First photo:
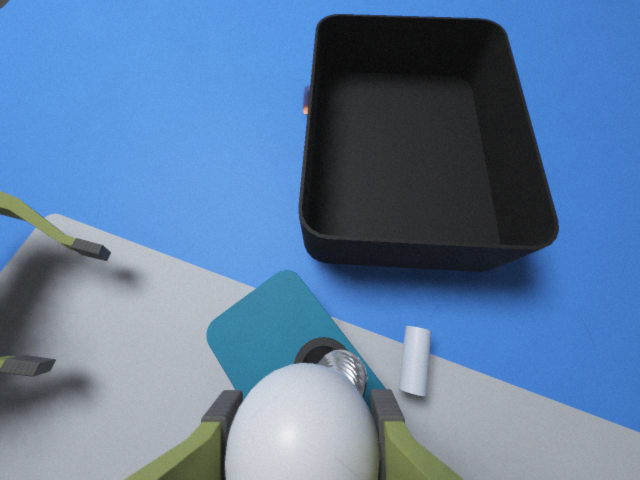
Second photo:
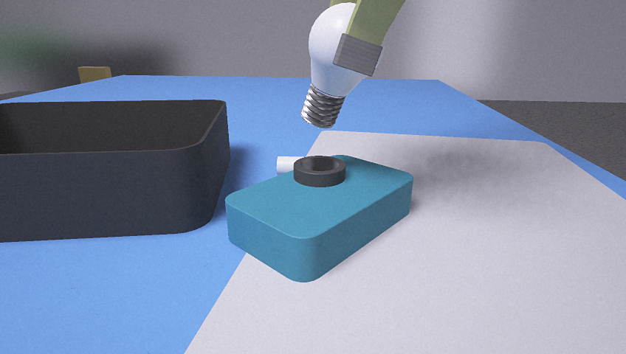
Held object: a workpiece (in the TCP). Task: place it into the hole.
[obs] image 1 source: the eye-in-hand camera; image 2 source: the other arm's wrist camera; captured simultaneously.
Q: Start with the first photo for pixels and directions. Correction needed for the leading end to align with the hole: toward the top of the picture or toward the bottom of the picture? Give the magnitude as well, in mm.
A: 0.4 mm down
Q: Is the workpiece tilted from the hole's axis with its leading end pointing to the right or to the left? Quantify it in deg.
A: 17 deg right
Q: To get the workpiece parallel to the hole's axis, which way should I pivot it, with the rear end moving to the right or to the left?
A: Right
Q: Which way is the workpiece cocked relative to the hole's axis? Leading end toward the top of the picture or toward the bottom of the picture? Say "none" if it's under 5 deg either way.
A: Up
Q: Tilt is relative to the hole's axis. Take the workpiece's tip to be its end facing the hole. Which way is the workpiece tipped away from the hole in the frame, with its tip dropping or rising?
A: rising
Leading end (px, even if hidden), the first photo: (342, 374)
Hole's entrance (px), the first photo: (323, 369)
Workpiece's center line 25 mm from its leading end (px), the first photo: (329, 398)
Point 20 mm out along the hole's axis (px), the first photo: (323, 373)
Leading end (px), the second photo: (317, 119)
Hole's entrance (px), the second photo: (319, 164)
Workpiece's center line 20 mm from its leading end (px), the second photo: (326, 94)
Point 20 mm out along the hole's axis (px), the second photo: (320, 137)
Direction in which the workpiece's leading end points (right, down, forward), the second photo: [-0.32, 0.75, 0.57]
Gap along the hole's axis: 30.4 mm
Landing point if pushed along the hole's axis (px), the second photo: (316, 159)
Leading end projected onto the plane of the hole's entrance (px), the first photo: (339, 368)
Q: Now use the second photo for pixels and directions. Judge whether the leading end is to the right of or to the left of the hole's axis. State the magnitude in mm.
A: 2.2 mm left
